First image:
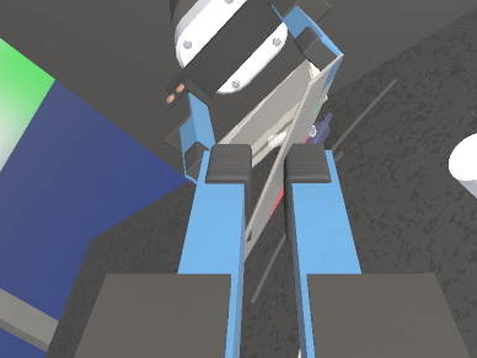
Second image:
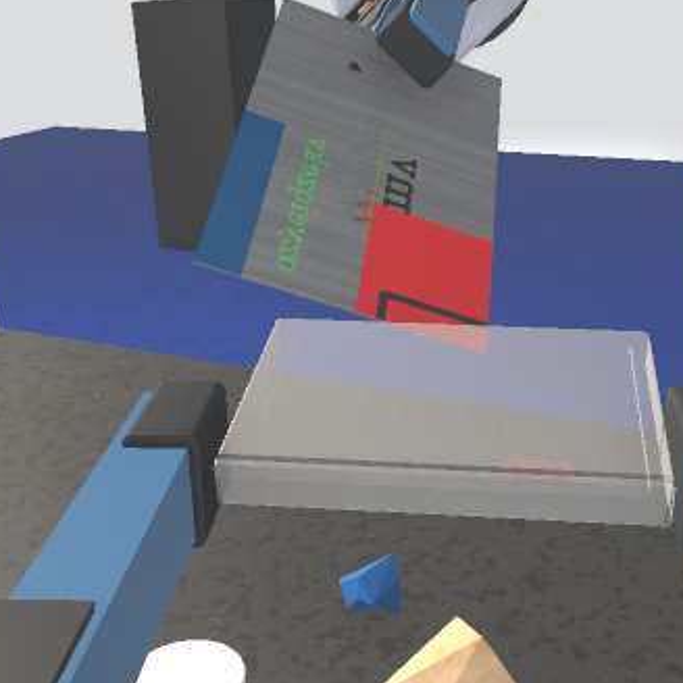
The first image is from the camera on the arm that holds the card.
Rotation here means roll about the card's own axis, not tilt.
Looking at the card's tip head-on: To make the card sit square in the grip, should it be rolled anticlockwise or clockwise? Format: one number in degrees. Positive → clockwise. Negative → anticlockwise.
23

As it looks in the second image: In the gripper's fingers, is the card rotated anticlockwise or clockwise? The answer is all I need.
Anticlockwise

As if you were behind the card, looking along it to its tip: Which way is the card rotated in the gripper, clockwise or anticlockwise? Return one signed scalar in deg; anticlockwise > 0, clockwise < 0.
-23

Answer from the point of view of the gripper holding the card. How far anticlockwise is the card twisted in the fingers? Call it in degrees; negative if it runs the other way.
-23
